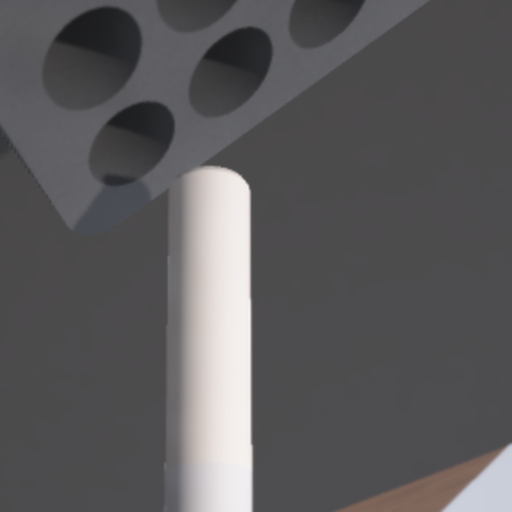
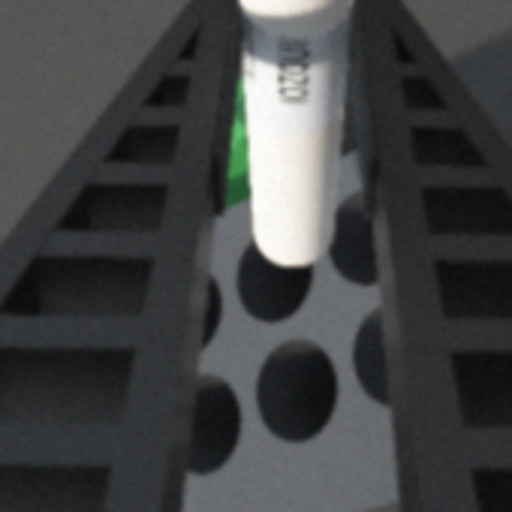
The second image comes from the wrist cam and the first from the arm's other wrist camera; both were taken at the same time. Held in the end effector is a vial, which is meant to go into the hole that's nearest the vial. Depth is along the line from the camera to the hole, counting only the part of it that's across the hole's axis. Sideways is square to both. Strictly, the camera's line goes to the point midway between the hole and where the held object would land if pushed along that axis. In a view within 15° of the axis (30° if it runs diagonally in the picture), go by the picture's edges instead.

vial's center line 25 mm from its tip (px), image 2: [294, 165]
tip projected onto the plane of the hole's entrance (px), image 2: [339, 244]
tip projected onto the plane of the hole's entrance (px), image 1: [161, 127]
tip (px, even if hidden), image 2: [294, 229]
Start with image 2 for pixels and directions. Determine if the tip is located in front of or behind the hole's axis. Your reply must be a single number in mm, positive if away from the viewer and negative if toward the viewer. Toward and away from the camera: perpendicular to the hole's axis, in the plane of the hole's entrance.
5.1
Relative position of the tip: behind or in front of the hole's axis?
behind
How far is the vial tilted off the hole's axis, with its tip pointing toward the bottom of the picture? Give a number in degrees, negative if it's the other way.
21
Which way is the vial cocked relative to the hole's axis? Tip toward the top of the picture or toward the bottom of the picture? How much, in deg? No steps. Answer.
down, 21 deg
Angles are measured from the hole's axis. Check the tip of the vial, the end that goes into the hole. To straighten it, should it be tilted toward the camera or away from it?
Toward the camera
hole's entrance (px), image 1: [132, 145]
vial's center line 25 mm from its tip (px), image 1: [208, 329]
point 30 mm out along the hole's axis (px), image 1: [229, 269]
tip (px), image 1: [209, 186]
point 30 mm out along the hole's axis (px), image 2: [273, 203]
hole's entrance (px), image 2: [368, 236]
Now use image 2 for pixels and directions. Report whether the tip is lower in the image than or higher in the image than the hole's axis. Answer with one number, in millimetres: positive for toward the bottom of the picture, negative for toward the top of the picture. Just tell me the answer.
2.9
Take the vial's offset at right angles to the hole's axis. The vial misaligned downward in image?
Yes
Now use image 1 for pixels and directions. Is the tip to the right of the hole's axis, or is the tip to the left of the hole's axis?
right
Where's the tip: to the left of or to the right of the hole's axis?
right
